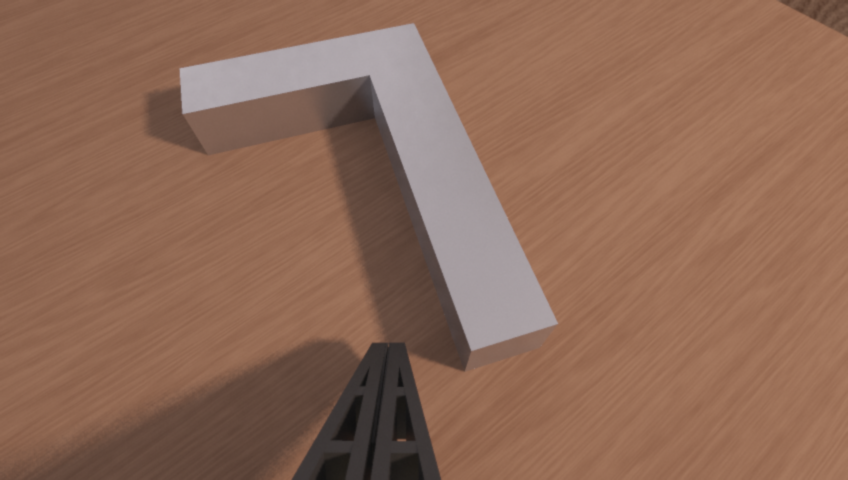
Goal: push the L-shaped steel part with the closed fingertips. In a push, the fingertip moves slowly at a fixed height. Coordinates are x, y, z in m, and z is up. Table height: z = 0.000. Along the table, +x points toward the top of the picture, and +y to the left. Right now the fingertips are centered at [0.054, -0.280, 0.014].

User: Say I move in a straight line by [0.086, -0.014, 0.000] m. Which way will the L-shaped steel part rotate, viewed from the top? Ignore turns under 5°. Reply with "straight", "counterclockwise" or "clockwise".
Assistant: counterclockwise

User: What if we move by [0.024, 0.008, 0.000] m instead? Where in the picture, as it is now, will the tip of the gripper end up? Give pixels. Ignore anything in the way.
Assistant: [366, 280]
